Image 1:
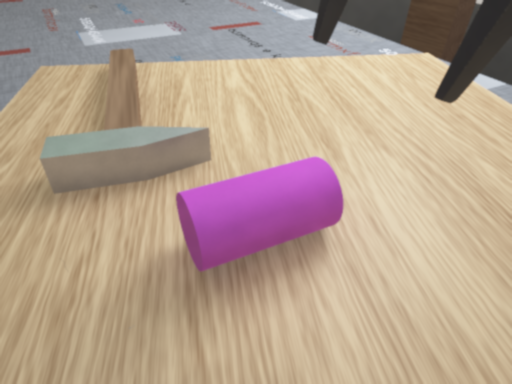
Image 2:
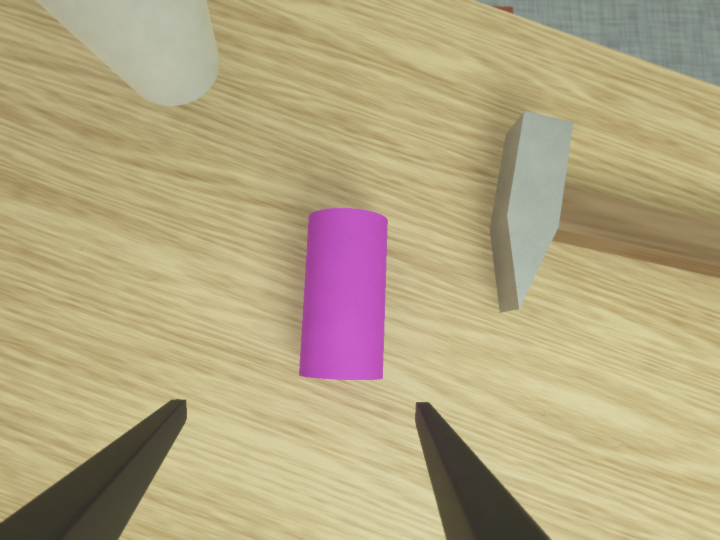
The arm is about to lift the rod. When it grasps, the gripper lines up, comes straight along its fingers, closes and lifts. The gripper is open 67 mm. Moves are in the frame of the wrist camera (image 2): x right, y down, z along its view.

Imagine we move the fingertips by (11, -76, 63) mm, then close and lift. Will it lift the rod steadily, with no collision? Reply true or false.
false

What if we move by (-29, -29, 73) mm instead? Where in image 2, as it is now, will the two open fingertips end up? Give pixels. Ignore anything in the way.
(186, 294) and (333, 297)

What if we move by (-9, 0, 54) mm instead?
(215, 368) and (377, 370)
